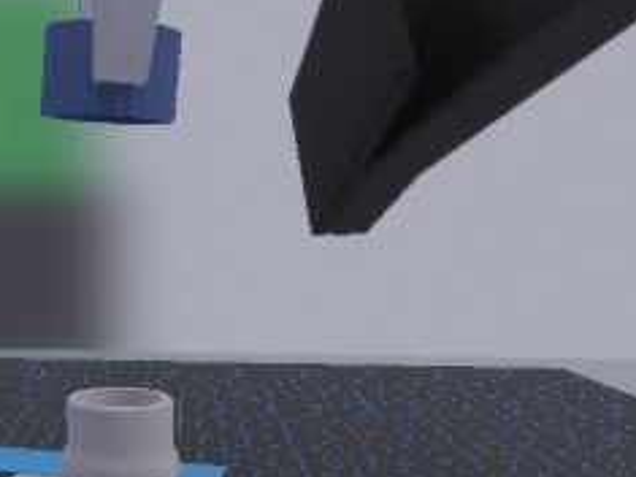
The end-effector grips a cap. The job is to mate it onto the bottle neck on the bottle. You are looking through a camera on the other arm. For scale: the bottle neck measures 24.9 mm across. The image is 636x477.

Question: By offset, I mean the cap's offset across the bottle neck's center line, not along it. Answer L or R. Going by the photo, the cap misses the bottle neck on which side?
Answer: L
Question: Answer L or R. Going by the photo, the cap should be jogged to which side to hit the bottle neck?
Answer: R
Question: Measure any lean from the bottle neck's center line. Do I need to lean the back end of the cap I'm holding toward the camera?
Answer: No.
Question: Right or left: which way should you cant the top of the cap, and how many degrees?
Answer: Left, 5 degrees
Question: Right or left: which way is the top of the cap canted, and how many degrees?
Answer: Right, 5 degrees
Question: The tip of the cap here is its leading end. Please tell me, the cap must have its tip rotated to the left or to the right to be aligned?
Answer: To the right.
